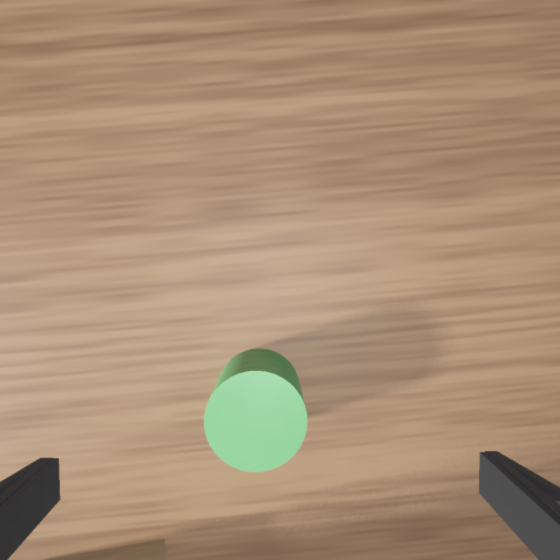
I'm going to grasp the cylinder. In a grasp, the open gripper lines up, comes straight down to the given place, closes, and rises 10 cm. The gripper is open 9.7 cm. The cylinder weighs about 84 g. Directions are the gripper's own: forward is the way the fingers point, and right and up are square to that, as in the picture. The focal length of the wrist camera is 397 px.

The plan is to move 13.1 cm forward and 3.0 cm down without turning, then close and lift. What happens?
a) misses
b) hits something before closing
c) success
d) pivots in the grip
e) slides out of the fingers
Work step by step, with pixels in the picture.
Open fingertips: (185, 401) and (356, 400)
Their height above the table: 1.5 cm
Way in: clear.
The fingers overlap it by 3.3 cm from their tips.
Width at the pads: 4.9 cm
Once gripped, the pads press on it head-on.
Weight: about 84 g
Center of mass: (257, 403), 0.2 cm horizontally from the middle of where it's gripped
The pads can hold that.
Answer: c

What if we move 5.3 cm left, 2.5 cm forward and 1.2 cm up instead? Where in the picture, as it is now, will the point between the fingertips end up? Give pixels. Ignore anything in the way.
(88, 393)

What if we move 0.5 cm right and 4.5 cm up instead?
(293, 279)
